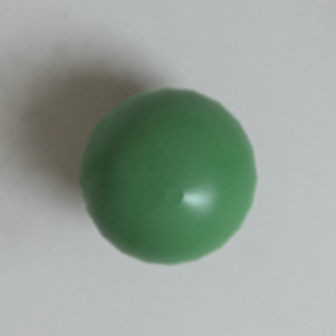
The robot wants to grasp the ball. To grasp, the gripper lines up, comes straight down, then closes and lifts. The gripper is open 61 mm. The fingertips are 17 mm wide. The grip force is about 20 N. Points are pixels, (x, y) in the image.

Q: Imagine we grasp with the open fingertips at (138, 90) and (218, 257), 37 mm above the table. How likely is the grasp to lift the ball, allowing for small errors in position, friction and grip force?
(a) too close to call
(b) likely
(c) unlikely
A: b
